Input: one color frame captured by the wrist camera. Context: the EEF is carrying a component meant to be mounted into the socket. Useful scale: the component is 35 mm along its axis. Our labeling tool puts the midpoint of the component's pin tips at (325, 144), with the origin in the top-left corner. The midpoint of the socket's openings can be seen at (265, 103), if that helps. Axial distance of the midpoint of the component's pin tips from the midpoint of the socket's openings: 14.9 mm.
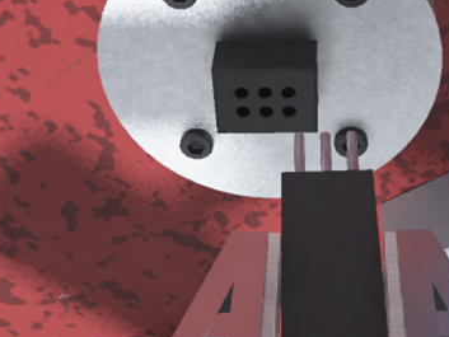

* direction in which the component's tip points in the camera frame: [-0.03, -0.66, 0.75]
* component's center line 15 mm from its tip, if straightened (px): (325, 221)
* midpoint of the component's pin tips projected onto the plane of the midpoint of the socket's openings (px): (325, 81)

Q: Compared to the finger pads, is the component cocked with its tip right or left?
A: left

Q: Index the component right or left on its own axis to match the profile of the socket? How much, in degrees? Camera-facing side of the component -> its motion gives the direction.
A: 0°

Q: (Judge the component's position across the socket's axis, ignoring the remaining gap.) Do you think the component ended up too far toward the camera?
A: Yes

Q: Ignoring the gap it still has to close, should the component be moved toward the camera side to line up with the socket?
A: No

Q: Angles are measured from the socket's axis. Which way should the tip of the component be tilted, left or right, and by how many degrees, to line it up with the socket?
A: Right, 2 degrees

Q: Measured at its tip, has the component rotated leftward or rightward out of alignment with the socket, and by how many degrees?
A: Leftward, 2°

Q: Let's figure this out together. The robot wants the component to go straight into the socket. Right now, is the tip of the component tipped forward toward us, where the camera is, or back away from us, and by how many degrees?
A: Forward toward us, 8 degrees.
